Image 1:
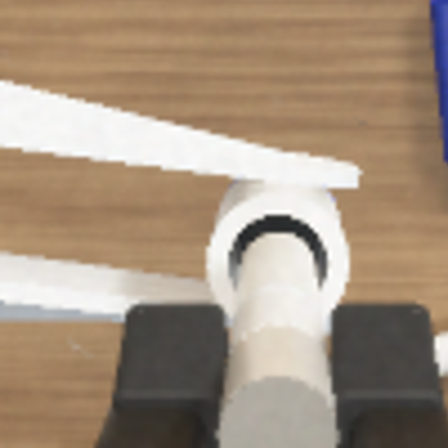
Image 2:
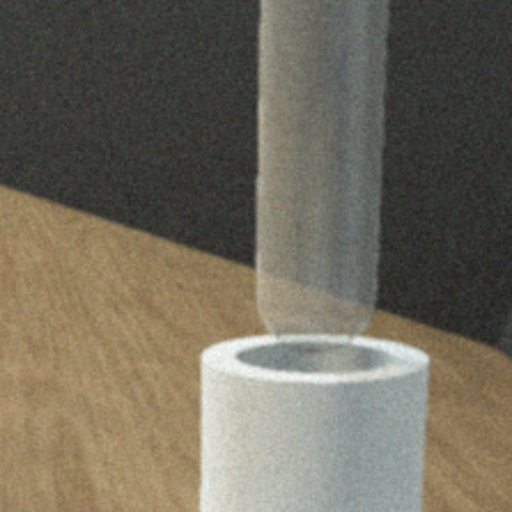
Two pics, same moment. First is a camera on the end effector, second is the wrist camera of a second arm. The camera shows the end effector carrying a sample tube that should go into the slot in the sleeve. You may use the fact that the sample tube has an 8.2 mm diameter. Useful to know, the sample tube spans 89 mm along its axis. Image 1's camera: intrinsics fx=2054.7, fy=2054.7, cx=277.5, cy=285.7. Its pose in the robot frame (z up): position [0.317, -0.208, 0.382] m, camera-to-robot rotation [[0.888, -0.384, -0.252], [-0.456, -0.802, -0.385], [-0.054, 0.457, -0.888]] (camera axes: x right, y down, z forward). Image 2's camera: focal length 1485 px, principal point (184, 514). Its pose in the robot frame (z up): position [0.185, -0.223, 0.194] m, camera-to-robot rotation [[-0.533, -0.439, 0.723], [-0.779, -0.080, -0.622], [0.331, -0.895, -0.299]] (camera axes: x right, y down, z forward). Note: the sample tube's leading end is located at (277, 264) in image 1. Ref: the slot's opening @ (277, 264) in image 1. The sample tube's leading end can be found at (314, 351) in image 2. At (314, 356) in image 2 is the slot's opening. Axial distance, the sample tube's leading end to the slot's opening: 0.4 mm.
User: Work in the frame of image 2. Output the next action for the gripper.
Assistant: It's lined up and straight, so guide it straight in.
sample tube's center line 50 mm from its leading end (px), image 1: (277, 339)
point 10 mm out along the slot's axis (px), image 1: (277, 276)
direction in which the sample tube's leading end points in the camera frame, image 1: [0.00, -0.14, 0.99]
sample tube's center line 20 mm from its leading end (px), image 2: (322, 54)
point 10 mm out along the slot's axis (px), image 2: (318, 213)
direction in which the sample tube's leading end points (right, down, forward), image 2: [0.00, 0.95, 0.31]
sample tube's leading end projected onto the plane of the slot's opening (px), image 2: (314, 356)
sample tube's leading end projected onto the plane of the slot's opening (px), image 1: (277, 264)
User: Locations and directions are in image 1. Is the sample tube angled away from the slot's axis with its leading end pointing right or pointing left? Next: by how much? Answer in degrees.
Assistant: 0°
